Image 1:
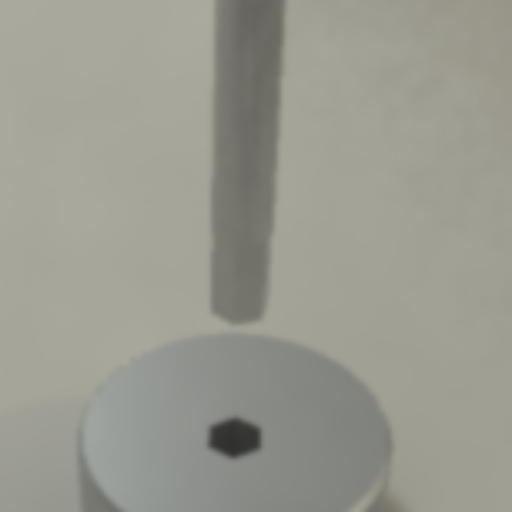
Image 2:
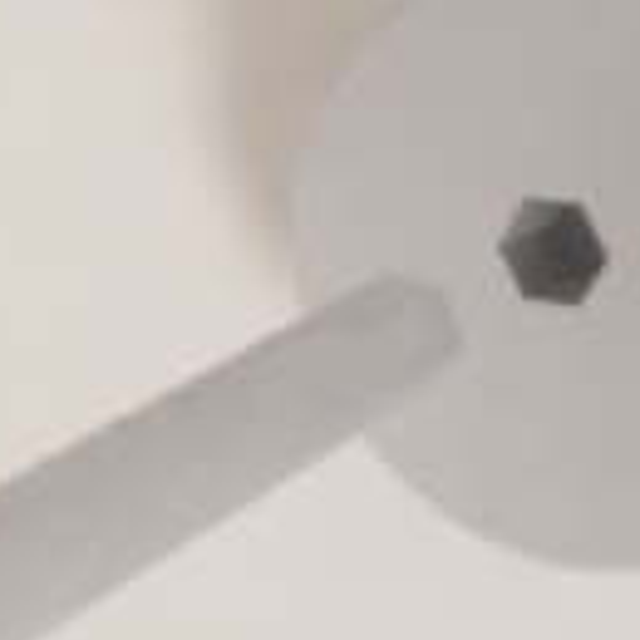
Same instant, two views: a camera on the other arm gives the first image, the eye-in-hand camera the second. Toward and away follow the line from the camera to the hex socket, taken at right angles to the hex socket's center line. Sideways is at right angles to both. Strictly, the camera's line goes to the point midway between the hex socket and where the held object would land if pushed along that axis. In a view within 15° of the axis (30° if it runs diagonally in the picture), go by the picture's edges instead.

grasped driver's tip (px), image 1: (239, 310)
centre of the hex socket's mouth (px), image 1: (234, 437)
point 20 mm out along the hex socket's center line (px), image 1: (240, 304)
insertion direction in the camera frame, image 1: [0.04, 0.64, 0.77]
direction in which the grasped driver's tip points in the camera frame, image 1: [0.03, 0.70, 0.71]
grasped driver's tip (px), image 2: (412, 326)
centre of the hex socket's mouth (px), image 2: (552, 251)
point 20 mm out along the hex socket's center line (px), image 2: (385, 313)
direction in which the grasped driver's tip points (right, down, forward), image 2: [0.60, -0.18, 0.78]
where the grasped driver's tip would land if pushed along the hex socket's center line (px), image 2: (562, 269)
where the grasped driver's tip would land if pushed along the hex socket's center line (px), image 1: (234, 430)
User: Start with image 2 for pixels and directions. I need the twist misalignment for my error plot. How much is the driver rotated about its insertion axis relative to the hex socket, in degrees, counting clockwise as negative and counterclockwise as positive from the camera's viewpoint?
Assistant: -10.8°
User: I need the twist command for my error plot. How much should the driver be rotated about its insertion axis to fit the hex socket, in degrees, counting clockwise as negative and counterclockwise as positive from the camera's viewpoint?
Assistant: 10.8°
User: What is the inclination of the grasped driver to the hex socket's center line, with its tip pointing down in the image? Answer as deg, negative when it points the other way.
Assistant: -4.8
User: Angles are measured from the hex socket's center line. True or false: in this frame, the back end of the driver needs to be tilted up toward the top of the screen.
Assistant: True
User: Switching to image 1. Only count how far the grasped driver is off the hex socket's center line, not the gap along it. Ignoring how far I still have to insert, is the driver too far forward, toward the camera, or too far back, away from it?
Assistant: It's too far back.
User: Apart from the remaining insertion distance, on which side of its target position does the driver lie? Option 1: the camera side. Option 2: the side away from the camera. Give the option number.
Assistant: 2
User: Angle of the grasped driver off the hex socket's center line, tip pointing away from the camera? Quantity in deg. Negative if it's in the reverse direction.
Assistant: -4.9
